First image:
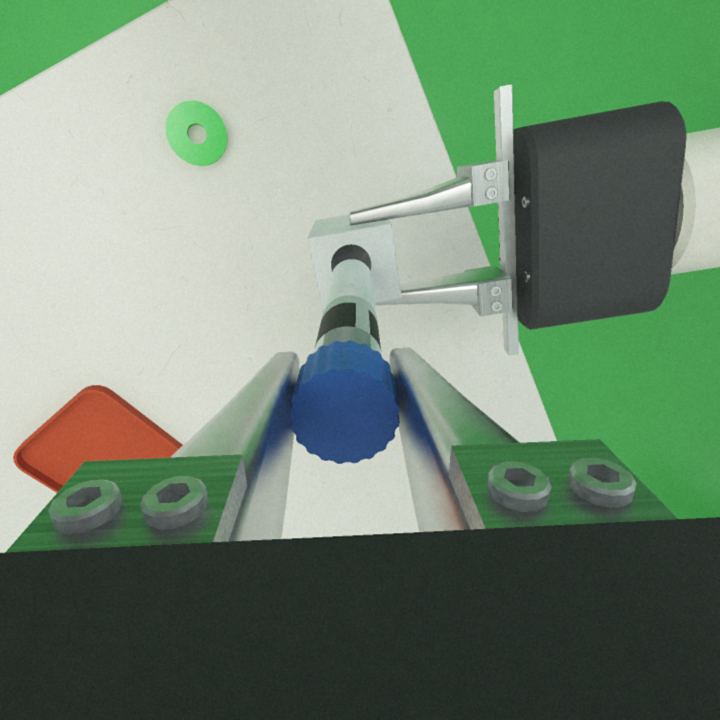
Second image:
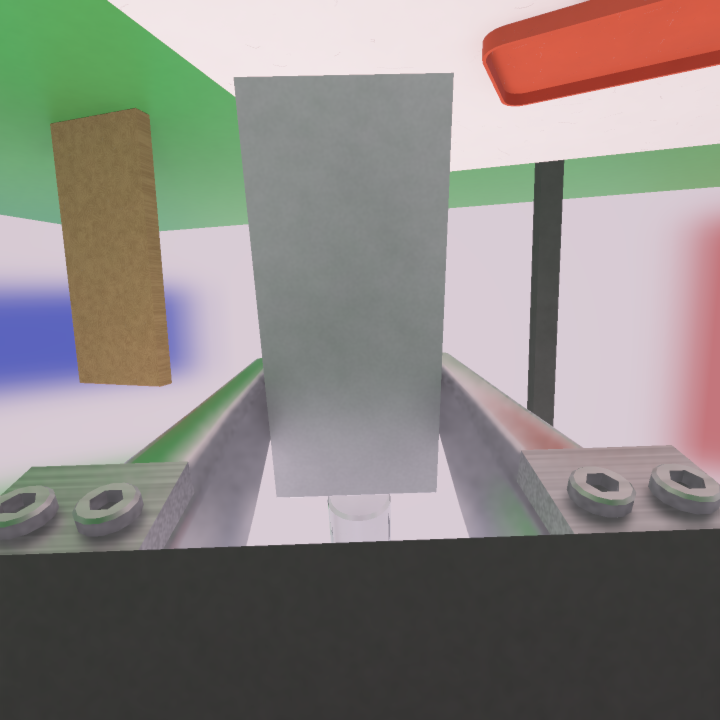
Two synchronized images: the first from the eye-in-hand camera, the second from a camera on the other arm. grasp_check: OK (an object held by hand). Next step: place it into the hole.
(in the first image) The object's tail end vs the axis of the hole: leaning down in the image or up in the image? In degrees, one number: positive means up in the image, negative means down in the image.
-1

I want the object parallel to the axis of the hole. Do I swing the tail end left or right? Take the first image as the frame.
Right

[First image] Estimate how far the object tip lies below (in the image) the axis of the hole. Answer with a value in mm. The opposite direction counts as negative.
3

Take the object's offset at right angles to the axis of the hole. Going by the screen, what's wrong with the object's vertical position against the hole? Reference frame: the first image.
It's low
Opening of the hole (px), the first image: [351, 265]
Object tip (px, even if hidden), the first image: [351, 279]
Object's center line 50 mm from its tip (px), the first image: [349, 315]
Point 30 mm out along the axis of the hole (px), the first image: [353, 279]
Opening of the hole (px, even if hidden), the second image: [346, 447]
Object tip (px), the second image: [359, 495]
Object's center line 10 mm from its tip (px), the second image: [360, 523]
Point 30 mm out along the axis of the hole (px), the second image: [349, 536]
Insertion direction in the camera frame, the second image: [-0.02, -0.94, -0.33]
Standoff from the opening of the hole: 16 mm
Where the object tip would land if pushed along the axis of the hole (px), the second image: [357, 445]
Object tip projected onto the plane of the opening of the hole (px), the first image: [350, 271]
